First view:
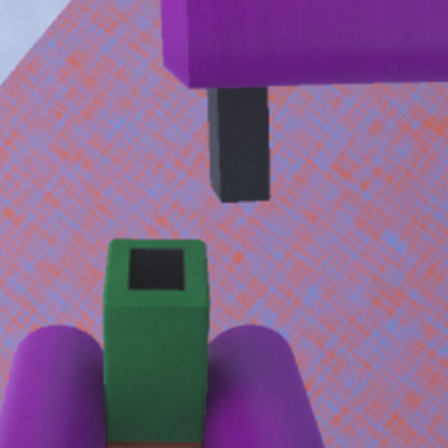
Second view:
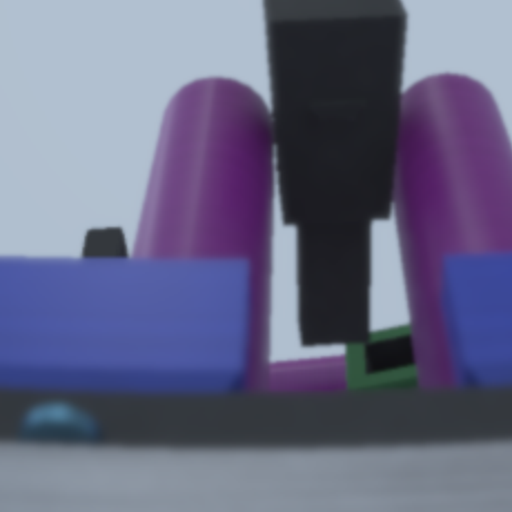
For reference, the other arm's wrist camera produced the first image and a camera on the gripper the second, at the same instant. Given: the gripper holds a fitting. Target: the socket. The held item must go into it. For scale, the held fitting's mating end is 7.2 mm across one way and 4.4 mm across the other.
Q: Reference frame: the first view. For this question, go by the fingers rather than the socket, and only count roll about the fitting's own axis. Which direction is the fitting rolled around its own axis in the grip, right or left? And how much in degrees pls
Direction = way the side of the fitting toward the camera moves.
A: Right, 5 degrees
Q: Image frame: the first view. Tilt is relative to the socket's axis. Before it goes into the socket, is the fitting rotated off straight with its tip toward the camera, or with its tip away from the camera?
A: It's rotated with its tip toward the camera.
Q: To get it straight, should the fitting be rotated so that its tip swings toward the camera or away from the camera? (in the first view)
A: Away from the camera
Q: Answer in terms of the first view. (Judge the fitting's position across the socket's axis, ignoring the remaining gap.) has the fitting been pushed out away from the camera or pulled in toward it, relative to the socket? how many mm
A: pulled in toward the camera, 5 mm
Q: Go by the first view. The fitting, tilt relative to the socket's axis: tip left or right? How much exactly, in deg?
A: Right, 4 degrees
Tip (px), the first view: (239, 193)
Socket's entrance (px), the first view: (156, 268)
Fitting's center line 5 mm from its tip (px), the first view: (237, 139)
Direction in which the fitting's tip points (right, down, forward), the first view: [0.05, 0.97, 0.24]
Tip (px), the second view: (333, 333)
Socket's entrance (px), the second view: (400, 351)
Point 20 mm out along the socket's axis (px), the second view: (361, 216)
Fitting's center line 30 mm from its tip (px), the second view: (332, 76)
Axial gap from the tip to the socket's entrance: 11 mm
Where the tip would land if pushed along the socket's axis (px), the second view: (356, 404)
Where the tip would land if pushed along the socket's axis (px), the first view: (233, 297)
